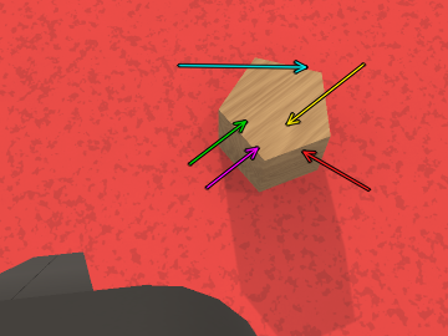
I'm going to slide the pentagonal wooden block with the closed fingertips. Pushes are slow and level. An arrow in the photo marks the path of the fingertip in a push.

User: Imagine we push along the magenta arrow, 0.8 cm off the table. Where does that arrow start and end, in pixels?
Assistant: From [207, 187] to [257, 148]

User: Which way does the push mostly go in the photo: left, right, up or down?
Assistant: right

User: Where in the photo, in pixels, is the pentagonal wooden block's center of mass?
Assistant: [274, 125]

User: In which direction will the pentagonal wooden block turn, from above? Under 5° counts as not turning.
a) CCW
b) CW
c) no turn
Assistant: c
